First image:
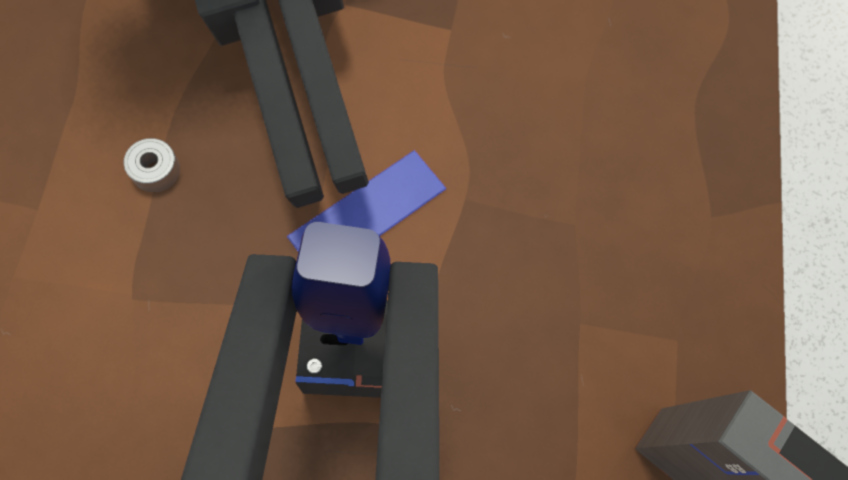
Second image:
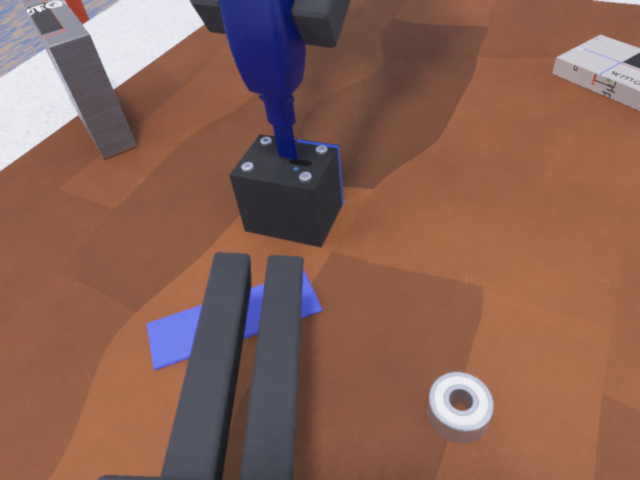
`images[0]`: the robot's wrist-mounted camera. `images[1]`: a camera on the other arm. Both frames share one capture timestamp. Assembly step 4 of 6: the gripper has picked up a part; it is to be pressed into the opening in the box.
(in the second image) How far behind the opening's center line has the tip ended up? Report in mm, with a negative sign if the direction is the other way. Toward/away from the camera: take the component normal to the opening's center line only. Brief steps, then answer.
Tip at [287, 156], opening at [300, 162]
Gap along the axis ≈ 1.9 mm
Pushed straight in, it lands at [288, 160]
Its miss has a component of 4.1 px away from the viewer
Scale that way ≈ 1.55 px/mm
Offset = 4.1 / 1.55 = 2.6 mm
Answer: 2.6

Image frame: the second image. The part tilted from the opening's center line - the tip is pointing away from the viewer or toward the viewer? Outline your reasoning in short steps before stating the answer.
If it were straight, the part would be seen about 54° from end-on
It's seen about 50° from end-on
Its back end leans 54 - 50 = 4° toward the viewer, so its tip points away from the viewer
Answer: away

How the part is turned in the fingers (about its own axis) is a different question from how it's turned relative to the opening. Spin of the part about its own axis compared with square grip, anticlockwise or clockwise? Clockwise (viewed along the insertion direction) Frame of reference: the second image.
clockwise

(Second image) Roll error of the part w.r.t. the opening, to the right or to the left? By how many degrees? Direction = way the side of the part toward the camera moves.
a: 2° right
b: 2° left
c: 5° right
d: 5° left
d

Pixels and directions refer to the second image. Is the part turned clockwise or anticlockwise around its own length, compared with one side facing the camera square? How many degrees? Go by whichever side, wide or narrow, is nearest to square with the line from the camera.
clockwise, 35°
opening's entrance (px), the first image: [334, 339]
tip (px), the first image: [350, 340]
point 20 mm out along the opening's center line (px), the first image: [332, 327]
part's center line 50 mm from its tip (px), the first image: [344, 292]
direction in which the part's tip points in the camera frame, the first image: [-0.07, 0.38, 0.92]
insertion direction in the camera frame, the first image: [-0.09, 0.32, 0.94]
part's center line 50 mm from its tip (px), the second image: [266, 35]
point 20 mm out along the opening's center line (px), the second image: [293, 118]
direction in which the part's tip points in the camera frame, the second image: [0.09, 0.64, 0.76]
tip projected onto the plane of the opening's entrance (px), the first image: [350, 341]
